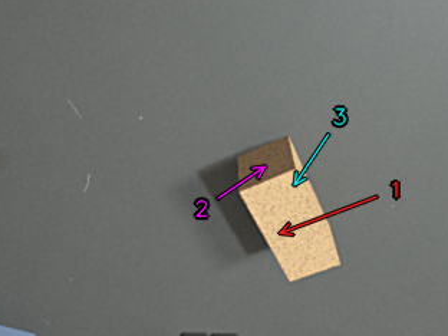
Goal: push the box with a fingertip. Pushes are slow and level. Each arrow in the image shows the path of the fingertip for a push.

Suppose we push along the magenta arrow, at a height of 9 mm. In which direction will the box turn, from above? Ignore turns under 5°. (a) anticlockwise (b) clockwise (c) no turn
b

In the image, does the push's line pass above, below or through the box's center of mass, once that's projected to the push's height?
Above it

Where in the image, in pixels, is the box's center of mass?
[289, 210]

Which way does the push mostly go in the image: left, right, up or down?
right

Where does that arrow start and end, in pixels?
From [218, 198] to [264, 166]
